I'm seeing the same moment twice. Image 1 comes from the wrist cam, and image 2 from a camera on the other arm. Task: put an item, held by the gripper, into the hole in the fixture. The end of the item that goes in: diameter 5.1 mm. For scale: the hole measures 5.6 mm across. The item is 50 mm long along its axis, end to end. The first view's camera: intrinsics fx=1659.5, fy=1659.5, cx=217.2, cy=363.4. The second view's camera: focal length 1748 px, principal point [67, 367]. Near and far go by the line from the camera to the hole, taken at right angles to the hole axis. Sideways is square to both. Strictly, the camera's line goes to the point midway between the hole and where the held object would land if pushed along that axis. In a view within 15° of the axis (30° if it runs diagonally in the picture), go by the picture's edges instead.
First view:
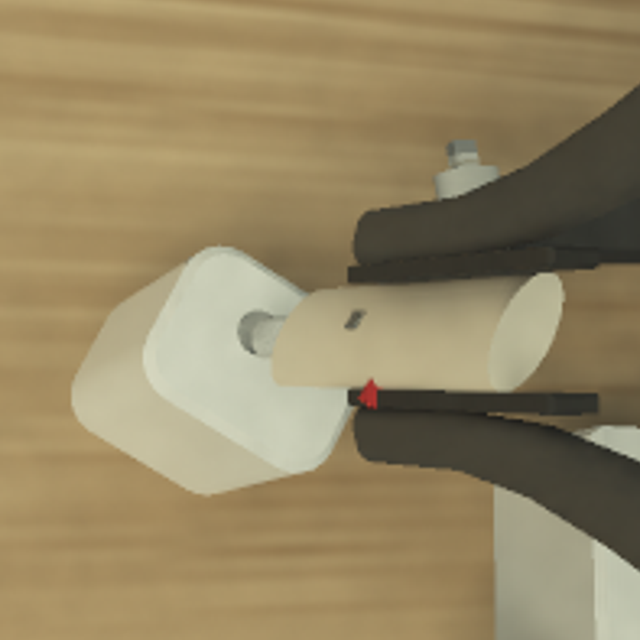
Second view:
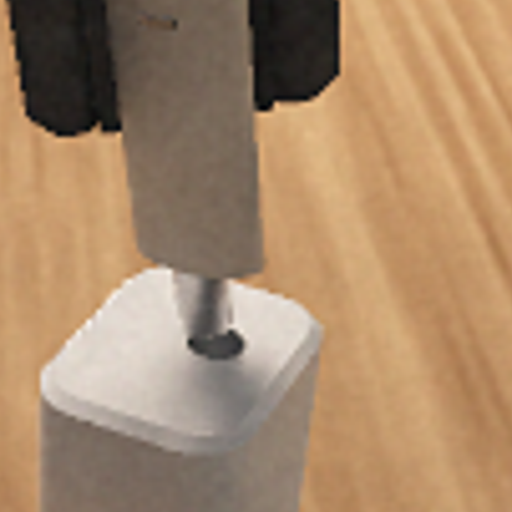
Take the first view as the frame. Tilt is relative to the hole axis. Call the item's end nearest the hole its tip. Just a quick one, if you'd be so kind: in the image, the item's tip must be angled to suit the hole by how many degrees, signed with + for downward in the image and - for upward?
+11°

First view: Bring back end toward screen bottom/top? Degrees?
Toward screen top, 11°

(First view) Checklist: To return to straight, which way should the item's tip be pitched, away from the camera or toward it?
The tip should be pitched 2° away from the camera.

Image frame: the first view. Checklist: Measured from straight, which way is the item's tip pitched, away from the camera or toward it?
The tip is pitched 2° toward the camera.
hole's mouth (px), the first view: [259, 333]
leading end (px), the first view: [269, 338]
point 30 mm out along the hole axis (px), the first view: [367, 282]
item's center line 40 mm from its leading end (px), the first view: [463, 333]
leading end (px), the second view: [206, 321]
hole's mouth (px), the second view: [216, 342]
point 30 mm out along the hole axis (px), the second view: [242, 52]
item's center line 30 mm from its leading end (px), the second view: [178, 46]
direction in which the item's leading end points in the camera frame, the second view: [0.13, 0.73, 0.67]
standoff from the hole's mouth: 3 mm
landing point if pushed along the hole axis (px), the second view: [204, 344]
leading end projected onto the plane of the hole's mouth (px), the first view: [261, 342]

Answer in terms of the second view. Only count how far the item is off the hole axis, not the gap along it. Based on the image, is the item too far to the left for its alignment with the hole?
Yes

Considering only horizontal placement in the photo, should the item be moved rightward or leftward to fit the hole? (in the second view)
It should be moved rightward.
